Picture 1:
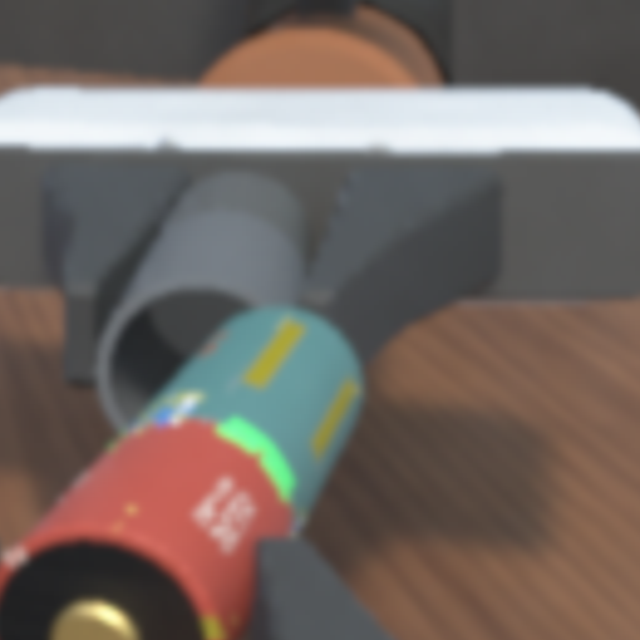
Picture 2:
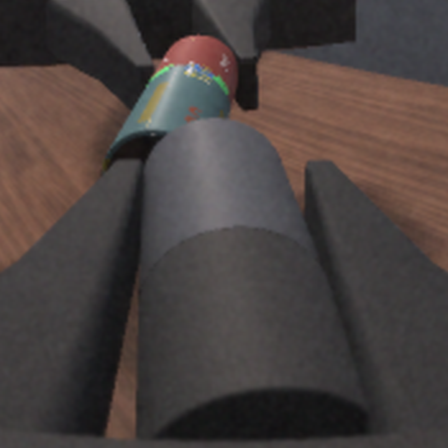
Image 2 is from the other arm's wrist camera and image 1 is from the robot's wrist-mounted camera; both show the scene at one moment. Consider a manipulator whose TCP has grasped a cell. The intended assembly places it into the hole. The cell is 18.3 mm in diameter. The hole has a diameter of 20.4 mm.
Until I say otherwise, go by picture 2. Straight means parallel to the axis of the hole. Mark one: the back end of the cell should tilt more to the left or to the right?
left
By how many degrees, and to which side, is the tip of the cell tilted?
9° to the left
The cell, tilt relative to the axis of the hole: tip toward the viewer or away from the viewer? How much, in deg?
Toward, 1°
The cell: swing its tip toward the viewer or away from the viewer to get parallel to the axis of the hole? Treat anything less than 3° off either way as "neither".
neither
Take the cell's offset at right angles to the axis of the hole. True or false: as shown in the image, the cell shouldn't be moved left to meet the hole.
True
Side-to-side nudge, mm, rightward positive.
9.3 mm
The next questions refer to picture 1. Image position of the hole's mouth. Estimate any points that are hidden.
[198, 374]
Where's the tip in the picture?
[280, 385]
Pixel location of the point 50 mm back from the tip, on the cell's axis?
[155, 562]
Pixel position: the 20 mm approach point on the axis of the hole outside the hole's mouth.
[180, 431]
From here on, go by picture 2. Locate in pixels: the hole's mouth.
[213, 183]
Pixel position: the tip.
[155, 181]
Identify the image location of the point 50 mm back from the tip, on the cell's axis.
[192, 90]
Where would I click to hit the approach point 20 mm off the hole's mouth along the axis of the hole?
[206, 139]
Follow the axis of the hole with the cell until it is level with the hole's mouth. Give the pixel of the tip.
[155, 187]
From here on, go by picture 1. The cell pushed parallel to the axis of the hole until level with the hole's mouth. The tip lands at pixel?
[281, 379]
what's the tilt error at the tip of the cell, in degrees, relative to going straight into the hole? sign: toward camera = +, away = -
+2°
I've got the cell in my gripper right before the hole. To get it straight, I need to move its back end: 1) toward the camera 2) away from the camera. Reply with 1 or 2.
1
